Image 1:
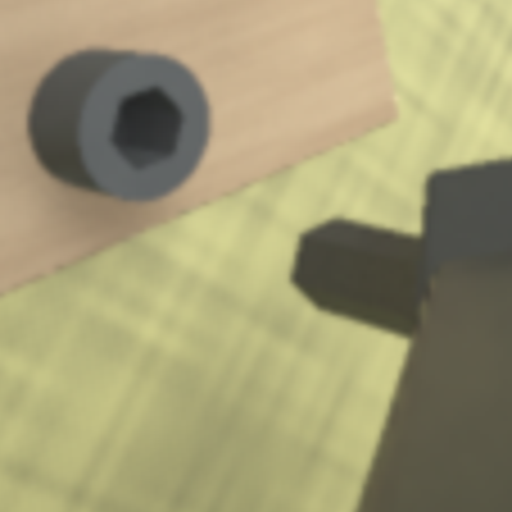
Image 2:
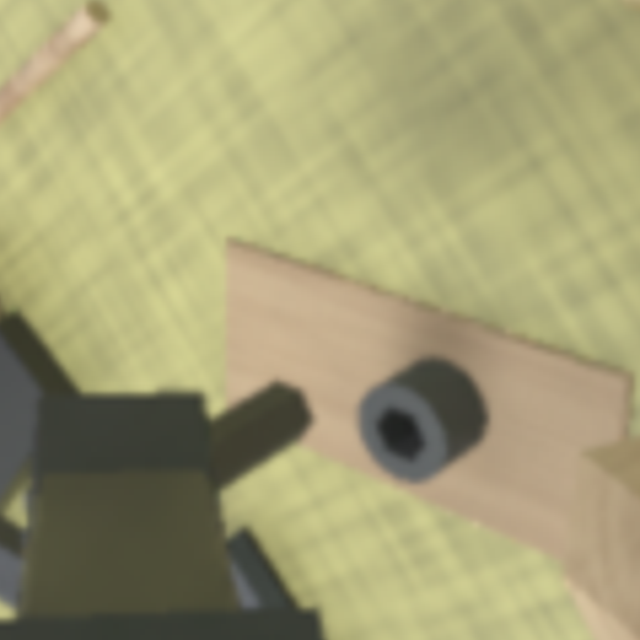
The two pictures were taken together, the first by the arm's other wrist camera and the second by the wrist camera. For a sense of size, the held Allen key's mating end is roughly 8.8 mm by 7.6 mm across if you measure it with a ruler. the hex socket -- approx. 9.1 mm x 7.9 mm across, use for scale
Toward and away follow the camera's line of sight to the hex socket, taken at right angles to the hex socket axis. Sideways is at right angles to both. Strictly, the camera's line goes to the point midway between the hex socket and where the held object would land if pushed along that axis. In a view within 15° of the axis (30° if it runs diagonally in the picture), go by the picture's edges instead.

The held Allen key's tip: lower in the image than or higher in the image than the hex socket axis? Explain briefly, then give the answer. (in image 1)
Tip at (322, 261), hex socket at (147, 127)
Gap along the axis ≈ 22.0 mm
Pushed straight in, it lands at (196, 227)
Its miss has a component of 86.5 px toward the bottom of the picture
Scale that way ≈ 9.61 px/mm
Offset = 86.5 / 9.61 = 9.0 mm
Final answer: lower
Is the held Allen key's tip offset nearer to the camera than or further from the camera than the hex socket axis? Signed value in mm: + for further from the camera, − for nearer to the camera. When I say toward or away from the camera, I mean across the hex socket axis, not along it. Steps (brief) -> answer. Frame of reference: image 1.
Image 1: tip at (322, 261), hex socket at (147, 127)
Image 2: tip at (291, 408), hex socket at (400, 433)
Let g be the gap along the axis, d the offset away from image 1's camera, and s the offset downward in image 1
s ≈ 9.0 mm
In image 1 it looks 18.6 mm out along the axis: 0.52 g + 0.86 d - 0.06 s = 18.6
In image 2 it looks 10.1 mm out along the axis: 0.69 g + 0.15 d - 0.71 s = 10.1
Solving: g = 21.9 mm, d = 9.0 mm
Final answer: 9.0
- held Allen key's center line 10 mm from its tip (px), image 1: (390, 280)
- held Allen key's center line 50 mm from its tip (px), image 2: (18, 576)
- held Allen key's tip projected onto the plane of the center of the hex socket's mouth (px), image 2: (385, 351)
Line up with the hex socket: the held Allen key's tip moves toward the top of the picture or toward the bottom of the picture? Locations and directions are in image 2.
down
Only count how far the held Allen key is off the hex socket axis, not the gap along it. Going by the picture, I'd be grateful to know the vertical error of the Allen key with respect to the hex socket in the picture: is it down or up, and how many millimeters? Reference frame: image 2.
Up, 10.9 mm
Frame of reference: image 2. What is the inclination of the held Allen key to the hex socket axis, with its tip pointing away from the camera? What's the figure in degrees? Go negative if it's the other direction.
0
